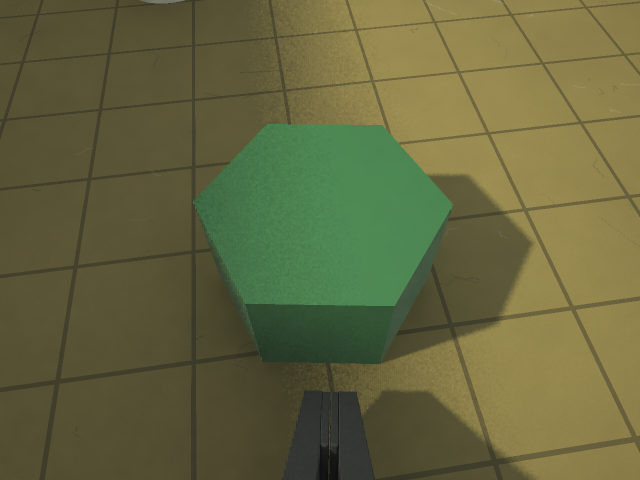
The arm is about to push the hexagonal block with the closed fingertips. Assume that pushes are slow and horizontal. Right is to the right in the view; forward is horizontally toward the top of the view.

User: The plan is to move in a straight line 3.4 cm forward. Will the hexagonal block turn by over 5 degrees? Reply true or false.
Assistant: false

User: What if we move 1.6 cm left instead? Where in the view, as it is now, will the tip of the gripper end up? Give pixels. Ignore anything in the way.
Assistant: (265, 430)
